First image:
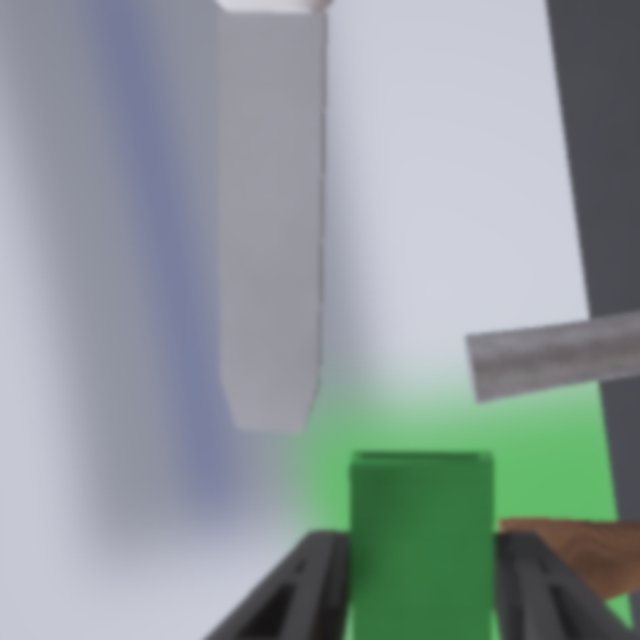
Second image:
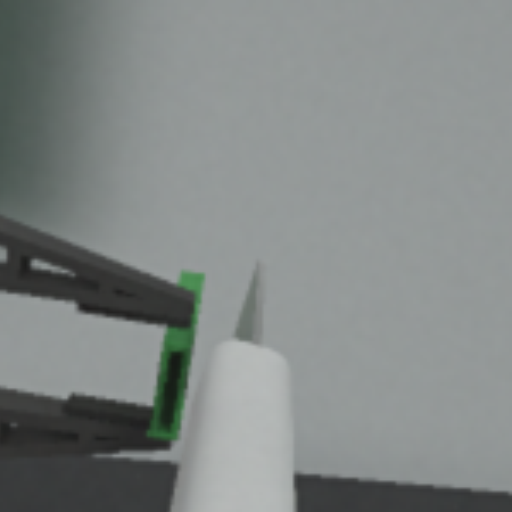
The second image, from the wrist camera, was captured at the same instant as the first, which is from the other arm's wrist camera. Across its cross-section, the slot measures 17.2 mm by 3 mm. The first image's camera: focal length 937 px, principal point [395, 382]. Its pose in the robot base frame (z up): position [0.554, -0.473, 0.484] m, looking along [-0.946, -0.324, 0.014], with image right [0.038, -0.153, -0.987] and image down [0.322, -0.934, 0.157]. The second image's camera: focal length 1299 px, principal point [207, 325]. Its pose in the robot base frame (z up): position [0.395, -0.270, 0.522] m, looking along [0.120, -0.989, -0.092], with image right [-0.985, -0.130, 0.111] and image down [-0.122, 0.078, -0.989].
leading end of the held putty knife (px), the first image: [269, 430]
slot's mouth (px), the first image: [421, 455]
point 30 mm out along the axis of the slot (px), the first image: [421, 242]
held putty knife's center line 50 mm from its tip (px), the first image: [271, 95]
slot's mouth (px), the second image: [170, 392]
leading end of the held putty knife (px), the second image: [250, 288]
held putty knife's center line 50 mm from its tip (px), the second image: [243, 367]
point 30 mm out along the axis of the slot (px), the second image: [160, 440]
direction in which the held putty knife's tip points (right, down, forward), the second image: [0.05, -0.28, 0.96]
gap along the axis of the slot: 0.4 mm
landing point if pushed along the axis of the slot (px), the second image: [250, 288]
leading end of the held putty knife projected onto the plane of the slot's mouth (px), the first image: [269, 433]
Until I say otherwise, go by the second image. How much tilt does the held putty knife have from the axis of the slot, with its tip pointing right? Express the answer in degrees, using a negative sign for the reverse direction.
1
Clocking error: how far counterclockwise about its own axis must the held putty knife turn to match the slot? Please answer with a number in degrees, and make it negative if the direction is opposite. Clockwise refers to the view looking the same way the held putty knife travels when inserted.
9
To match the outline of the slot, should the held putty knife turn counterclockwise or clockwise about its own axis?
counterclockwise
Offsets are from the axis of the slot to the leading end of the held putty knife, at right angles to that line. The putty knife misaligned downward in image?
No
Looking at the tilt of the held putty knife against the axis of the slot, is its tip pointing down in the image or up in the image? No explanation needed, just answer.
up
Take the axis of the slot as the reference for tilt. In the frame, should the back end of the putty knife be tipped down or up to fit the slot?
up
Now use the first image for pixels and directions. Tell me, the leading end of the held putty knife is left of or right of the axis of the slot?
left
